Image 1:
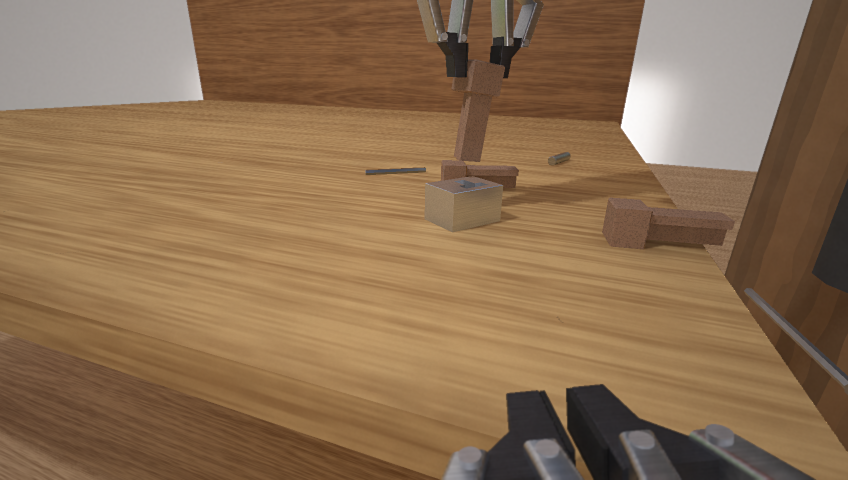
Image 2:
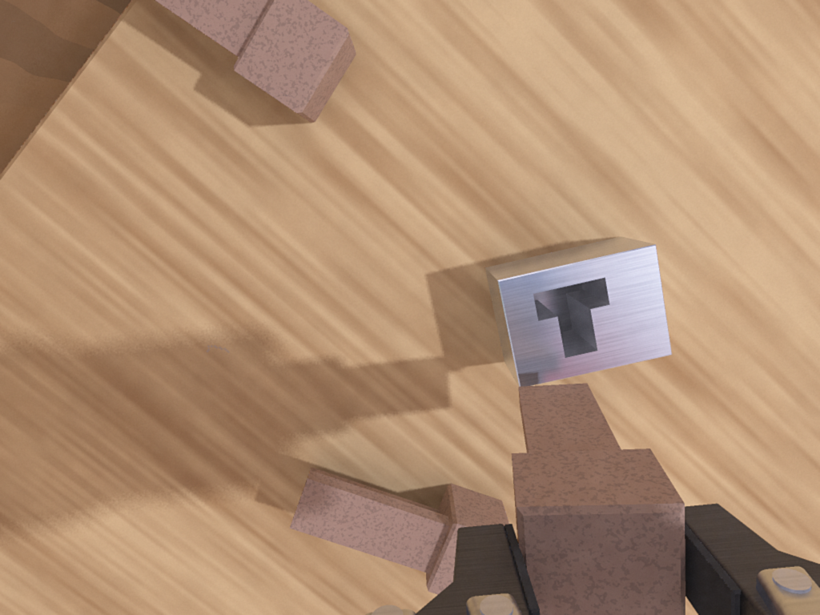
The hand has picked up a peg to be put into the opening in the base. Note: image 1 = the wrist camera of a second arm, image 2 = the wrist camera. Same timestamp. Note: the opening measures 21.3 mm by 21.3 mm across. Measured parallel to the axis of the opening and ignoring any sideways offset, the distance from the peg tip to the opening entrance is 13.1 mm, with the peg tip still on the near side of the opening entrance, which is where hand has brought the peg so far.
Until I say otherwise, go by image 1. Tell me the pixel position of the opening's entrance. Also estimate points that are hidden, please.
(467,183)
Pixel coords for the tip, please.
(463,159)
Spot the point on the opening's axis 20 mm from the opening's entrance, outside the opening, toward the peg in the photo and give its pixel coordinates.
(469,156)
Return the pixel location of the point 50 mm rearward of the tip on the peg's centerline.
(475,92)
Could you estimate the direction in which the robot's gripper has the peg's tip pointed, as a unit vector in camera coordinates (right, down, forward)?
[-0.15, 0.94, 0.31]
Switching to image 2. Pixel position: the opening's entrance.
(575,320)
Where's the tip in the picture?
(554,416)
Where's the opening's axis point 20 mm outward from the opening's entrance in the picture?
(597,337)
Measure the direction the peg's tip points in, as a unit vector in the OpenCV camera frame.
[0.13, -0.20, 0.97]
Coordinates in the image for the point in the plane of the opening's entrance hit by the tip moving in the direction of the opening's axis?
(543,400)
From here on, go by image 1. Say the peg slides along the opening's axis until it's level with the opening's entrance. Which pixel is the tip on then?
(462,175)
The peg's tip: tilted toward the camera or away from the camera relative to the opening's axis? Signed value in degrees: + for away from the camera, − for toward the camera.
-4
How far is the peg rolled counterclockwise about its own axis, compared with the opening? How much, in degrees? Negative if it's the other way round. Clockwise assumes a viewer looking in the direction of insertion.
-7
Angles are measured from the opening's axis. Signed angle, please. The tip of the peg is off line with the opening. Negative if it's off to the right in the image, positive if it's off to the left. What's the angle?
7°
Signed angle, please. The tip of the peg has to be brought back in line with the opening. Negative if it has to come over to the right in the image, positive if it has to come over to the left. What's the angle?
-7°
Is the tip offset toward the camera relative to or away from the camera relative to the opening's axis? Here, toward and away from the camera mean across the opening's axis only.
Away
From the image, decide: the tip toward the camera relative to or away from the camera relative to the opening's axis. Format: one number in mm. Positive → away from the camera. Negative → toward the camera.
+25.7
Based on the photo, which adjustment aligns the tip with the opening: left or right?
Right
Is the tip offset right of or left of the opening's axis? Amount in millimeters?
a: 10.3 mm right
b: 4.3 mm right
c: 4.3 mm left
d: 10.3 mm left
c
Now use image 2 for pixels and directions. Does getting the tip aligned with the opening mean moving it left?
No
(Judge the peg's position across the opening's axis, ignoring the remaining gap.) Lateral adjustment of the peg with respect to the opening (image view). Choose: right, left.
Right
